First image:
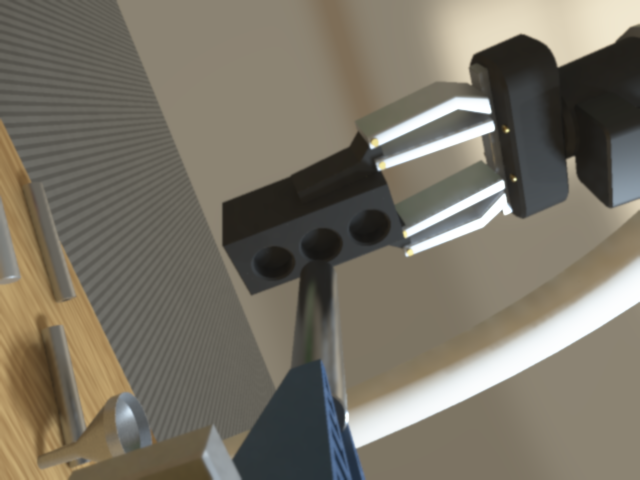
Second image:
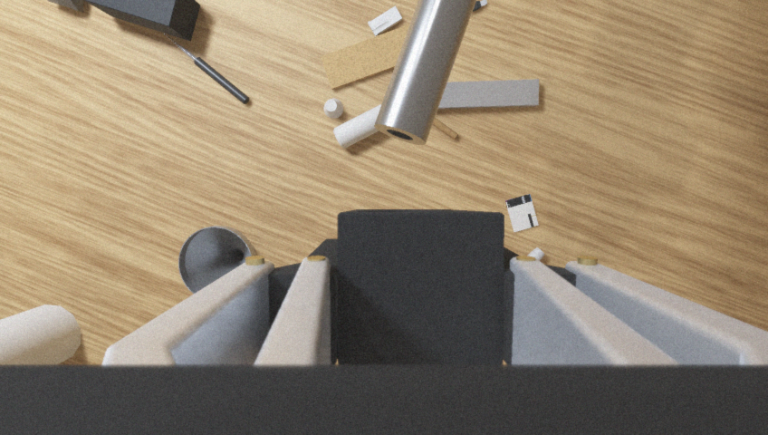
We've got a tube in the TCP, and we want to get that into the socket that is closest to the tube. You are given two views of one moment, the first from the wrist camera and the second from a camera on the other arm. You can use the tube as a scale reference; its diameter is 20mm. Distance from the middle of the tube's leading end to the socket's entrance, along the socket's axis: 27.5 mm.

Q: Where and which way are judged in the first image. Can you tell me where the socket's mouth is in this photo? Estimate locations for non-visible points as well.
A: (320, 245)
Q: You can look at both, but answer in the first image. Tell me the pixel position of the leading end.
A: (318, 277)
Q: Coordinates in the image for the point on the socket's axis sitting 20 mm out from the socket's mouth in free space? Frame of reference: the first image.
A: (326, 266)
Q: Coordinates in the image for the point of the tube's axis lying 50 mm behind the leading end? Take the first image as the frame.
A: (317, 315)
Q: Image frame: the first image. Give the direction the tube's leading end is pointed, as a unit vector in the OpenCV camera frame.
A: [0.00, -0.29, 0.96]
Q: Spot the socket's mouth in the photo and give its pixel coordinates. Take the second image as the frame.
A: (398, 210)
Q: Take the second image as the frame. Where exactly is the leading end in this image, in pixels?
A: (399, 134)
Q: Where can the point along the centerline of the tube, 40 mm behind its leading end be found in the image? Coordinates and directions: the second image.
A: (436, 31)
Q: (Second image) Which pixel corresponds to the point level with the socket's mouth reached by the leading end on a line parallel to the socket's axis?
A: (399, 210)
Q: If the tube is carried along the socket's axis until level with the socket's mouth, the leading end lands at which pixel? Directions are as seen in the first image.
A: (311, 248)
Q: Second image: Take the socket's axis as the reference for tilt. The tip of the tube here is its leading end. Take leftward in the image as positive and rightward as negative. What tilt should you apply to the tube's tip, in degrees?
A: -19°
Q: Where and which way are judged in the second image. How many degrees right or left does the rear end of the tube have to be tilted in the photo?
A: 19° left.
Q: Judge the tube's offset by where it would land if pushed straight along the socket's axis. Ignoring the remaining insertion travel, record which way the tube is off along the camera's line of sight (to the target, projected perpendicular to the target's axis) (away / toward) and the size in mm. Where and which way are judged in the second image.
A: Away, 5.6 mm
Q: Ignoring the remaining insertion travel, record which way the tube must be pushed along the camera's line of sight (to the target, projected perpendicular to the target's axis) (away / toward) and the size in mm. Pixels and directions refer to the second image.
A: Toward, 5.6 mm
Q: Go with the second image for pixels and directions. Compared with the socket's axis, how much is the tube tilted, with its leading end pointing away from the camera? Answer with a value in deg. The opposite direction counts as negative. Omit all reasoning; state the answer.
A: -3
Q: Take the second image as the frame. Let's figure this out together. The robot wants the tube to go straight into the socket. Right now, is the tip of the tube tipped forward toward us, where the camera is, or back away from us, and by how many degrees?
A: Forward toward us, 3 degrees.
